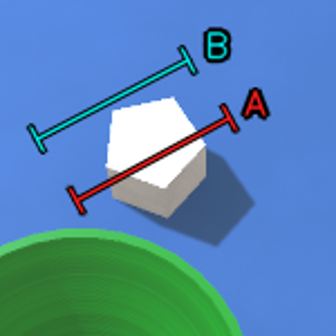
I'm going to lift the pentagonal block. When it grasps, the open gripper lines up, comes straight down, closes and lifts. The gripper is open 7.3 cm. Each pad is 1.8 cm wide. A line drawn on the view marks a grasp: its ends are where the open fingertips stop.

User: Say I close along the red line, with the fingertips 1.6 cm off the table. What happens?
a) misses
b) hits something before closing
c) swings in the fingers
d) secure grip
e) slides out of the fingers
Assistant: d
